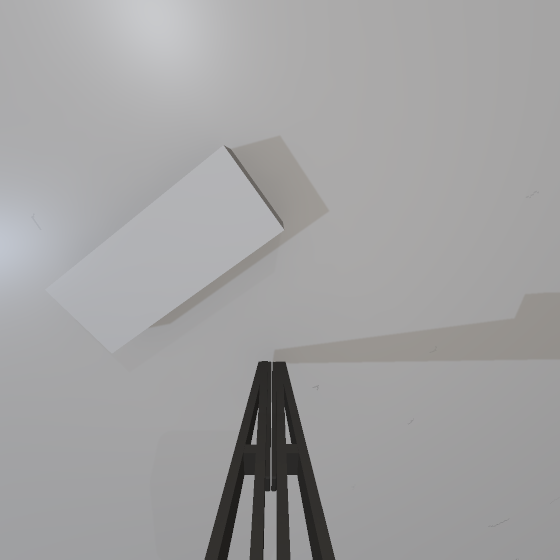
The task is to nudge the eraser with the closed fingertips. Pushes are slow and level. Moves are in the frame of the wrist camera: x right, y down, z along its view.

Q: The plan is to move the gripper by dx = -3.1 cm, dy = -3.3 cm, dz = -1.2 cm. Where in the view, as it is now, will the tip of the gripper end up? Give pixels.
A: (156, 257)

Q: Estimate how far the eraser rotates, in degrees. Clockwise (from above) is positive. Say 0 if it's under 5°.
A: 28
